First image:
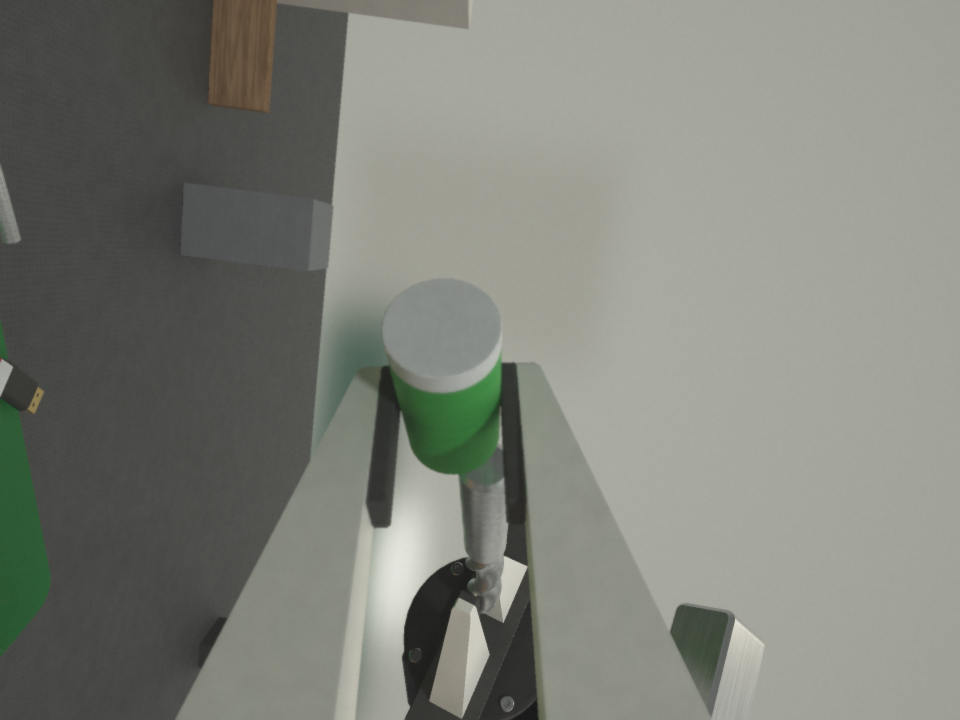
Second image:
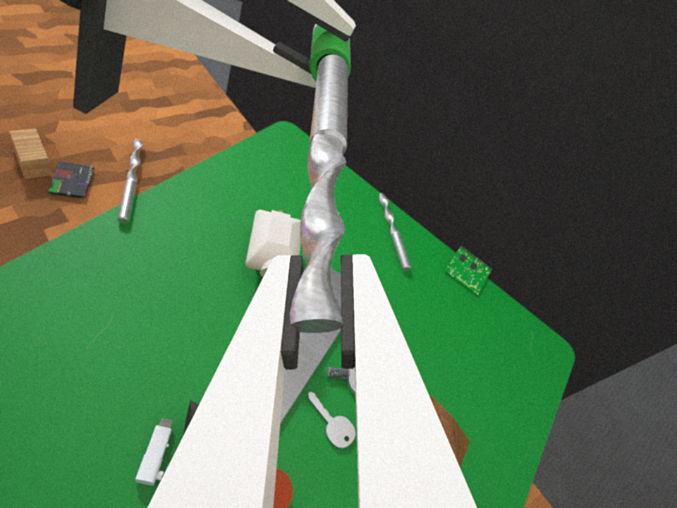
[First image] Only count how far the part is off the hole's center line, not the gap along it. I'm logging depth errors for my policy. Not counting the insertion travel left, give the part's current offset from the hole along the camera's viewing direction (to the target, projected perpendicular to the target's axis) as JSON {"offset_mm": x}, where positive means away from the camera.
{"offset_mm": -1.2}
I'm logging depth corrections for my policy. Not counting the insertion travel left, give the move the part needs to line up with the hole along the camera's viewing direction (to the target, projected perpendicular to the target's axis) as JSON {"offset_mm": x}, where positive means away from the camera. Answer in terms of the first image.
{"offset_mm": 1.2}
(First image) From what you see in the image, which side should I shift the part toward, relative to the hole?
The left
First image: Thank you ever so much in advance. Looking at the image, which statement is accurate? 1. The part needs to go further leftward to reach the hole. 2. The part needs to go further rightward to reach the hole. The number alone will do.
1
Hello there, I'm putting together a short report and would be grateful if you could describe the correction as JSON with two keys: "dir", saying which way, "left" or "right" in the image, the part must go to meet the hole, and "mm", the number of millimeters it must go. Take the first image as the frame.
{"dir": "left", "mm": 4.5}
